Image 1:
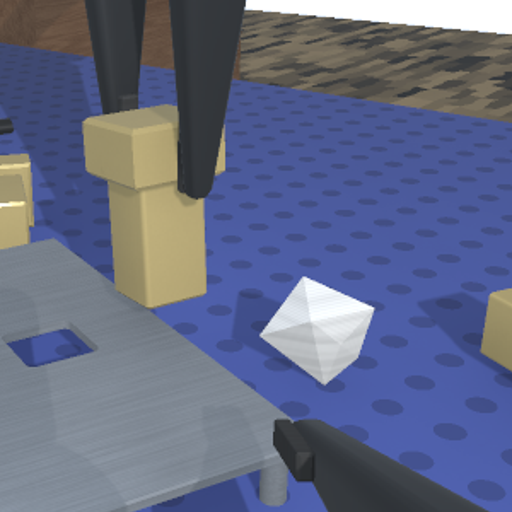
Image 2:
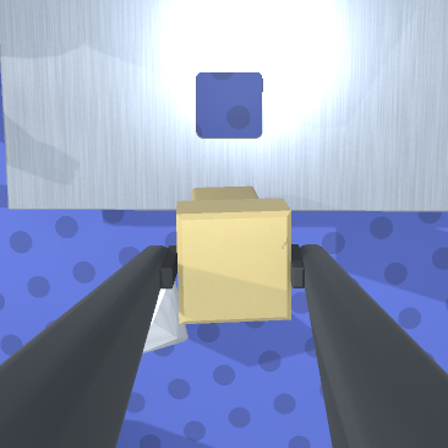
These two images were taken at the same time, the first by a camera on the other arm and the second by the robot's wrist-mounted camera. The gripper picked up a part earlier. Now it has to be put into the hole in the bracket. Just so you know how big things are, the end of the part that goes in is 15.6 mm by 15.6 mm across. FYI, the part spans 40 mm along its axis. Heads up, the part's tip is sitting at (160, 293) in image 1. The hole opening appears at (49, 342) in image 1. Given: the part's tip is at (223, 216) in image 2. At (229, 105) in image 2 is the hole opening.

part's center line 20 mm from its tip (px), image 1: (155, 208)
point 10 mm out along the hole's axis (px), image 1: (47, 301)
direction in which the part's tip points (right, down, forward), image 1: [0.09, 0.94, 0.34]
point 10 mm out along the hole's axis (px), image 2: (227, 109)
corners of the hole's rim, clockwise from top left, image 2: (195, 71), (262, 71), (262, 138), (196, 138)
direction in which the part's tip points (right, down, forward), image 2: [-0.07, -0.16, 0.99]
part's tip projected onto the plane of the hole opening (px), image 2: (224, 211)
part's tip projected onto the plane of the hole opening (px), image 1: (160, 317)
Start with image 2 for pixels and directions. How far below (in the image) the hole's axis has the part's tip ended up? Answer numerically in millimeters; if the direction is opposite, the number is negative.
+27.2
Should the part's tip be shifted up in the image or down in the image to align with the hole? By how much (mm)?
27.2 mm up
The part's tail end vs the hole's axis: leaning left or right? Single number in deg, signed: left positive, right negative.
-5.4
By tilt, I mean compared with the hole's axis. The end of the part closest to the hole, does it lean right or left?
It leans left.
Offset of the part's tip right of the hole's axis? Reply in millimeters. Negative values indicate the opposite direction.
-1.3
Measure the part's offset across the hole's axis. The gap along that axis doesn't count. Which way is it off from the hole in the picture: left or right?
Left
